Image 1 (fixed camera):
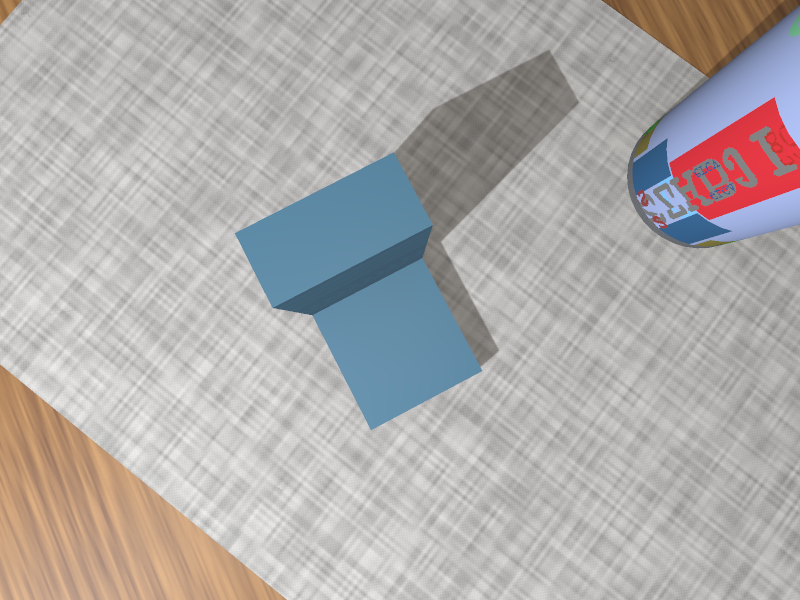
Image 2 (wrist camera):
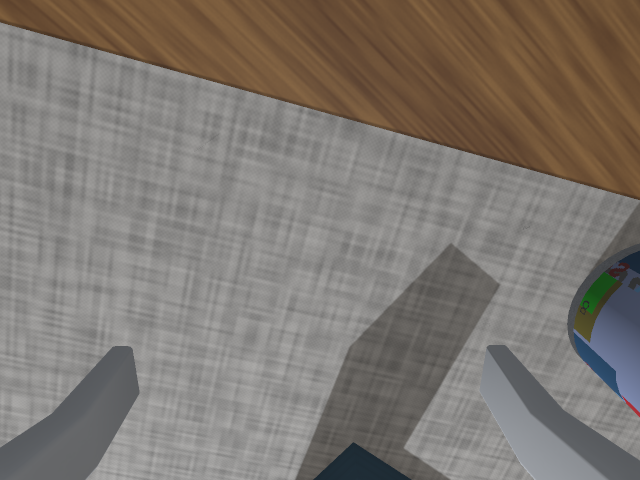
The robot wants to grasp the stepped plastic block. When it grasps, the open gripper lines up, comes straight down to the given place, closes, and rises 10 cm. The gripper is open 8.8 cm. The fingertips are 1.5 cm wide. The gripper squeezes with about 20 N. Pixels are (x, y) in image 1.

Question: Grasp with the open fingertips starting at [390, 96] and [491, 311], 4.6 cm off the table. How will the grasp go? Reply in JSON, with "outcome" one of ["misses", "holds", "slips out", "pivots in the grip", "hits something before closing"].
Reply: {"outcome": "misses"}
